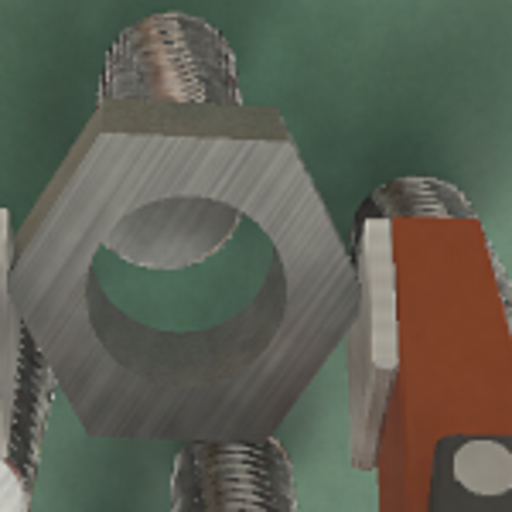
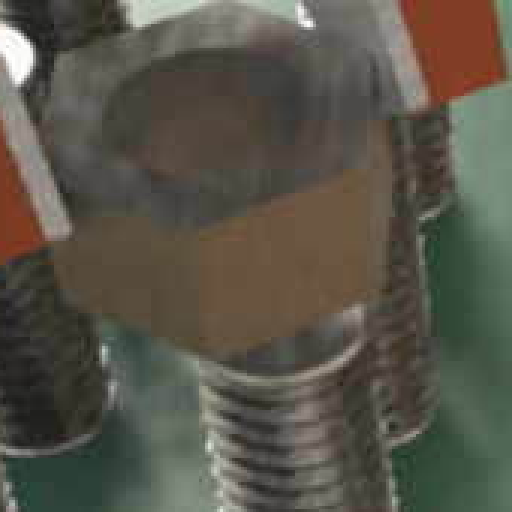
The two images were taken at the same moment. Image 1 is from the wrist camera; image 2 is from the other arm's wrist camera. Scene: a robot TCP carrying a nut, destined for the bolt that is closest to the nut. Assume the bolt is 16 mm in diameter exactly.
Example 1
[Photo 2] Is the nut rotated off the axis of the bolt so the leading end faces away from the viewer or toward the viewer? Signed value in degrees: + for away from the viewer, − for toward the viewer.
+3
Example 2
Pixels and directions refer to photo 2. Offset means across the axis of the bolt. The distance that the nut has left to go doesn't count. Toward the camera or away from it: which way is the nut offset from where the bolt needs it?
Away
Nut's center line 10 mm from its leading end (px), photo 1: (185, 280)
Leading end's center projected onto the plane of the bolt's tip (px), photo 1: (182, 219)
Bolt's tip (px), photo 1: (162, 191)
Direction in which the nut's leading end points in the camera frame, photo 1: [-0.02, -0.36, 0.93]
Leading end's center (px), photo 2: (233, 242)
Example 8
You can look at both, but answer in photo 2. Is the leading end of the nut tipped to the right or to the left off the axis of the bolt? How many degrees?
1° right
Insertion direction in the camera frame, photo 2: [0.00, 0.69, 0.72]
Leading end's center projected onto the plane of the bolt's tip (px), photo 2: (245, 312)
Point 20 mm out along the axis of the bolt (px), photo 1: (157, 264)
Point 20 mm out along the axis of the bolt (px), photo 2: (247, 124)
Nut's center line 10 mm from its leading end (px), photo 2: (213, 146)
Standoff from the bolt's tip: 8 mm
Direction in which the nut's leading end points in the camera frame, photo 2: [0.01, 0.65, 0.76]
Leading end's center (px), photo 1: (181, 245)
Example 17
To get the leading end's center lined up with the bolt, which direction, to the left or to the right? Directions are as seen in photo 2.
Right
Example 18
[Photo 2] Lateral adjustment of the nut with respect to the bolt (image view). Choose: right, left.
Right
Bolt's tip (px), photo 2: (279, 321)
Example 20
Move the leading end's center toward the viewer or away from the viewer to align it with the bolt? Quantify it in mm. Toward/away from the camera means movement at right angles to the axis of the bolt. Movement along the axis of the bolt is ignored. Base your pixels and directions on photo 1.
3 mm toward
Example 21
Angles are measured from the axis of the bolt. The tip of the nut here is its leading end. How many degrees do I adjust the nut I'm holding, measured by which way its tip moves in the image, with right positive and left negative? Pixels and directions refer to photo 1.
2°
